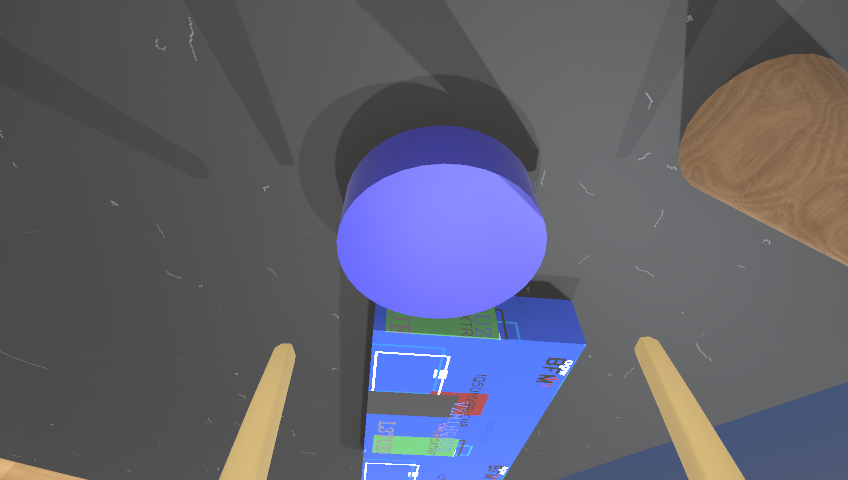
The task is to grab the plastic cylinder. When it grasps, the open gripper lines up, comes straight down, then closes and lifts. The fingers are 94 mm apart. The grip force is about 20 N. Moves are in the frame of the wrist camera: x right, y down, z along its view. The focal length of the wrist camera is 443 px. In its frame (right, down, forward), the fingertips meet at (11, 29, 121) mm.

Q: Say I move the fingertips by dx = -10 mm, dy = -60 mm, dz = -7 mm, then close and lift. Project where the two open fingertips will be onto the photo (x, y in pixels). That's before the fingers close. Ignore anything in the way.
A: (248, 122) and (612, 115)

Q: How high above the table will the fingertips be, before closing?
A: 12 mm

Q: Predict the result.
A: The fingers miss it, and close on air.
